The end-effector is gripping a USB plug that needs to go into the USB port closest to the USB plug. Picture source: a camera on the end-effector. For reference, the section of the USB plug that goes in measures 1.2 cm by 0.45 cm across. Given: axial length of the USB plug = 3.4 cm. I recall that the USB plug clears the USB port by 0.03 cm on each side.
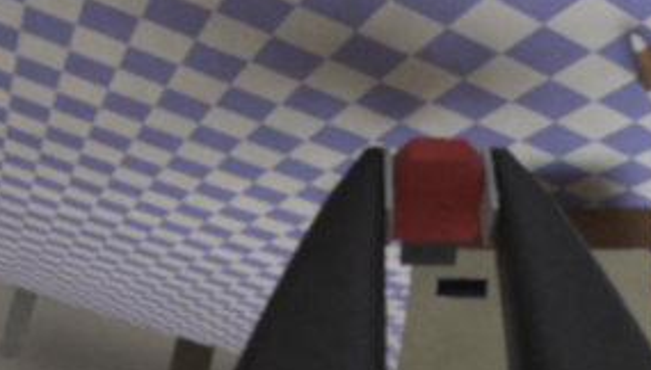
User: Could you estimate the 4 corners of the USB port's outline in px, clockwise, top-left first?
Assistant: (437, 277), (487, 278), (485, 298), (434, 297)

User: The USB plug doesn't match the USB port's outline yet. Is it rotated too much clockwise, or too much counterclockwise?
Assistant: It's rotated too much counterclockwise.

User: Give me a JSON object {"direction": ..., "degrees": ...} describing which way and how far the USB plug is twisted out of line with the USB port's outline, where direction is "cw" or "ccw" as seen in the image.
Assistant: {"direction": "ccw", "degrees": 11}

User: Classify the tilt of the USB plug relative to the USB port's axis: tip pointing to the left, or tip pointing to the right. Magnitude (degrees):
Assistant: left, 19°

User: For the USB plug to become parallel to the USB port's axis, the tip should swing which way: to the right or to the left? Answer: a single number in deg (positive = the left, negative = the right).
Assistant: -19

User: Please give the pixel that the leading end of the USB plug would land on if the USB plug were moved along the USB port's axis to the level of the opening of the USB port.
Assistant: (451, 288)

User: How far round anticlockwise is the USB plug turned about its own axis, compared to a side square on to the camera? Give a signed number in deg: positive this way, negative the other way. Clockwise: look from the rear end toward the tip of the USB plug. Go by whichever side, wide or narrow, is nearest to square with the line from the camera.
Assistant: 8

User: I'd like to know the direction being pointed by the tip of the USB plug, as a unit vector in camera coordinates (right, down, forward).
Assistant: [-0.01, 0.70, 0.71]

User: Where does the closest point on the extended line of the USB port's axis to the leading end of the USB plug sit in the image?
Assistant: (438, 257)

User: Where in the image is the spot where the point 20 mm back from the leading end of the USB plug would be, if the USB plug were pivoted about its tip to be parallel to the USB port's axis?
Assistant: (399, 223)

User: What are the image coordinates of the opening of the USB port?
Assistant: (461, 287)

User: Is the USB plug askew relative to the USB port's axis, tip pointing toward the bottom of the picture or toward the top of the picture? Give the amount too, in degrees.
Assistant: down, 14°
